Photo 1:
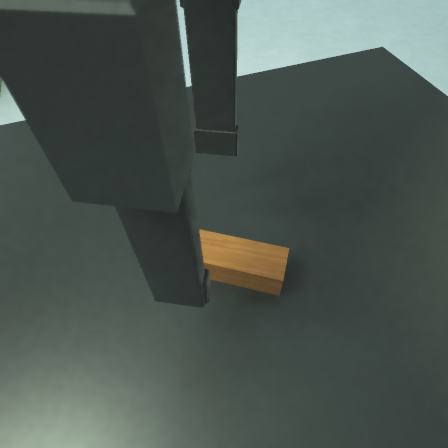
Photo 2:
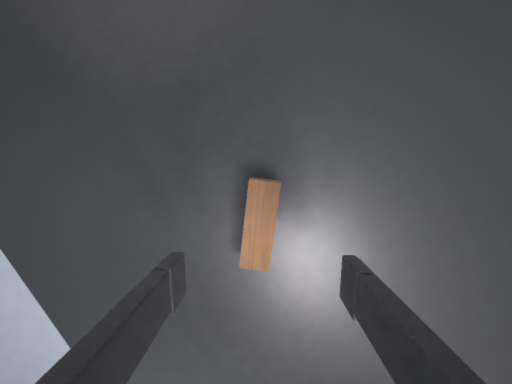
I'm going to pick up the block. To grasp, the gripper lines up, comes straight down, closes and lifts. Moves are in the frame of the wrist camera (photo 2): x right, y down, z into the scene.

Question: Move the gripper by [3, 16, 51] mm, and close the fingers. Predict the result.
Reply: It's held firmly, and lifts cleanly.

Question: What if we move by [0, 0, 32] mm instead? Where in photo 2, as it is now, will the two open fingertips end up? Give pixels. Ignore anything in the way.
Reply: [200, 255] and [321, 257]
